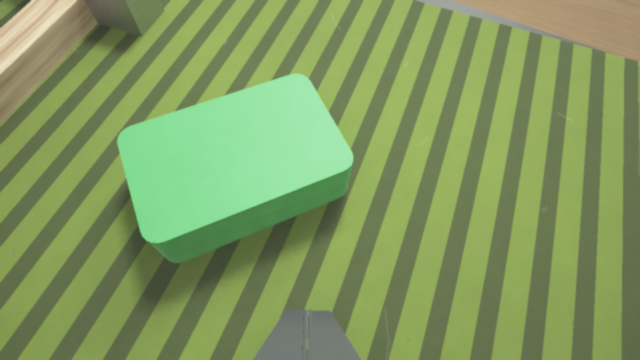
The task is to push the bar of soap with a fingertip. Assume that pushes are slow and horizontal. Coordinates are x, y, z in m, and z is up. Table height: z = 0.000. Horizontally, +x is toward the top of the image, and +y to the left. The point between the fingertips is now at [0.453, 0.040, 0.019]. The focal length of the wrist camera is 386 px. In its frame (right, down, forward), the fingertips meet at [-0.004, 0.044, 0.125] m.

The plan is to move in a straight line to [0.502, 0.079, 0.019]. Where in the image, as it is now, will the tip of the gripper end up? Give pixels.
[208, 180]

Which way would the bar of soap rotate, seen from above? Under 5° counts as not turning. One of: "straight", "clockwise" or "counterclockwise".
clockwise
